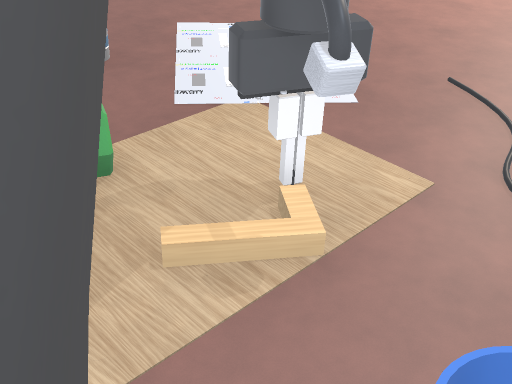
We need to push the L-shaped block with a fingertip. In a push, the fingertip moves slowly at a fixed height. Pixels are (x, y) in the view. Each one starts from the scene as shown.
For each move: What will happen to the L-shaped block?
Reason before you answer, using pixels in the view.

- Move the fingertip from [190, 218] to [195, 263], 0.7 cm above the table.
Center of mass: [258, 232]
Looking along the push, its line passes 5.0 cm right of the center of mass.
Pushing on the right turns it counterclockwise.
Answer: It slides, and turns counterclockwise by about 25° (seen from above).

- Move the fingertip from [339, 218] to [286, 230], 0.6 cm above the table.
Center of mass: [258, 232]
The line of the push goes through the center of mass.
That leaves almost no lever to turn it.
Answer: It slides along with almost no turn.
